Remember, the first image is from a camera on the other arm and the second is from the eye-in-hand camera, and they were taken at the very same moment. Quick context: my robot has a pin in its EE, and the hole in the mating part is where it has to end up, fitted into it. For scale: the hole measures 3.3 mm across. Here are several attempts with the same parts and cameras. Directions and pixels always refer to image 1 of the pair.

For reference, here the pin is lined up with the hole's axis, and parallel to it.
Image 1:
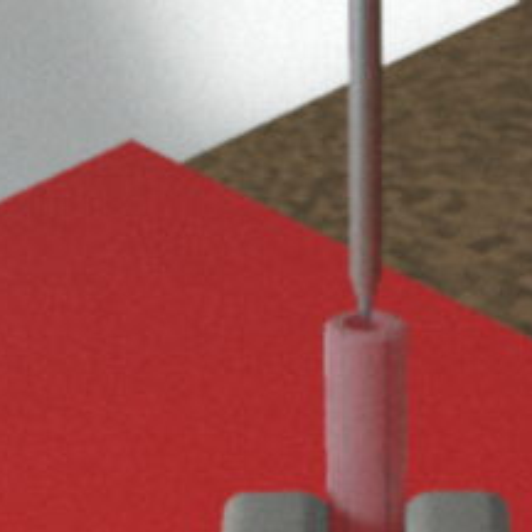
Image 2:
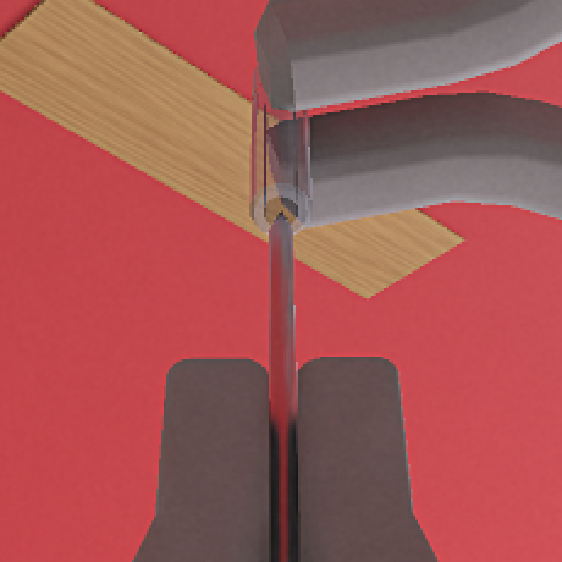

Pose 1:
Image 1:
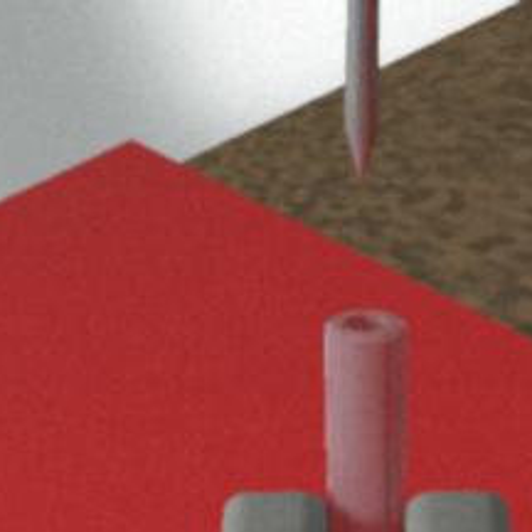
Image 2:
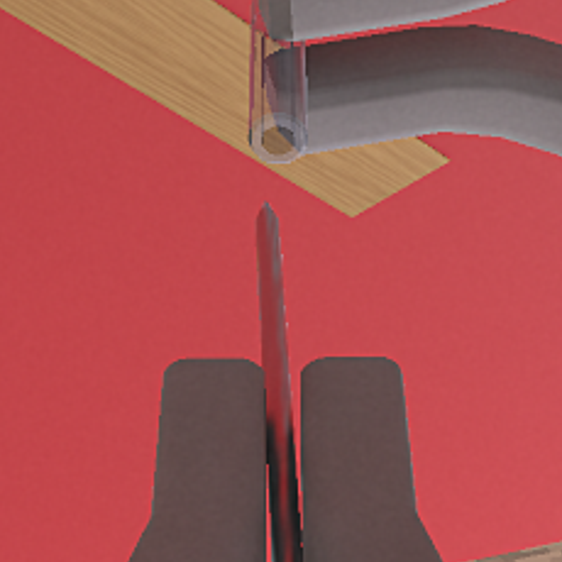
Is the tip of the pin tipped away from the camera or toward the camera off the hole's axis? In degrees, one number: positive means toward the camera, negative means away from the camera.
-2
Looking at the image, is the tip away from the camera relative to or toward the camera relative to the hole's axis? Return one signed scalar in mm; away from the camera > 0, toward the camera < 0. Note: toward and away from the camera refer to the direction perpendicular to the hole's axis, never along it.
1.2
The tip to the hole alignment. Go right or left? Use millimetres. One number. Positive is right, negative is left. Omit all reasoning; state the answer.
0.3
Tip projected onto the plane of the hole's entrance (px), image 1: [362, 316]

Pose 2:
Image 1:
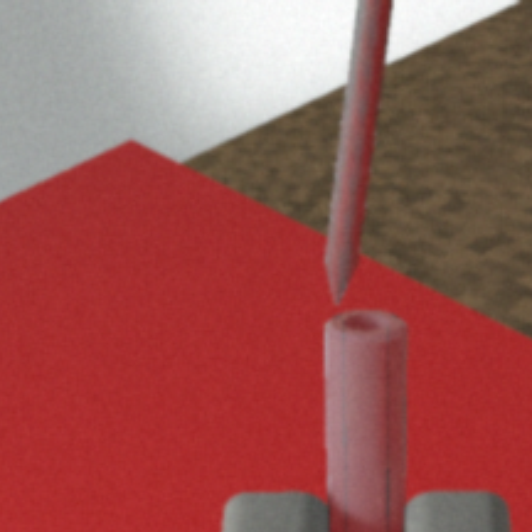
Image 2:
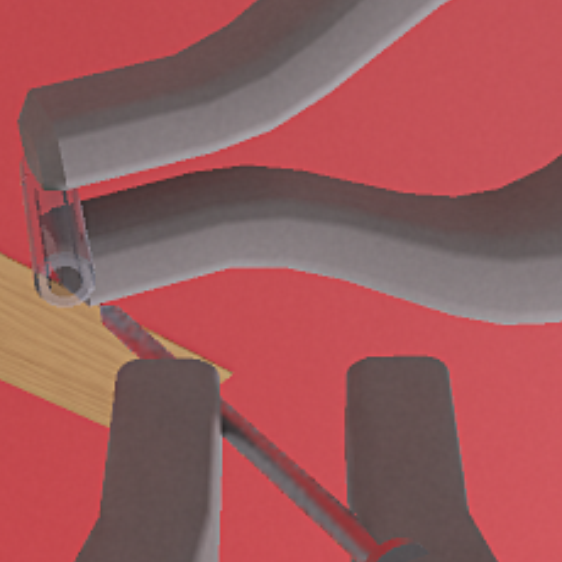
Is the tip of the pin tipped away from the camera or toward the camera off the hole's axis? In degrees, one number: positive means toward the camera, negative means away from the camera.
-15
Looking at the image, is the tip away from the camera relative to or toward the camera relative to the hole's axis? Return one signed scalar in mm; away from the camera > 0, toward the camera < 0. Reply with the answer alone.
-2.9
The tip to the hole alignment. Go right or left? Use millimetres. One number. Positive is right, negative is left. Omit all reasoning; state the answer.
2.1
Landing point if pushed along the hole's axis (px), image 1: [336, 337]
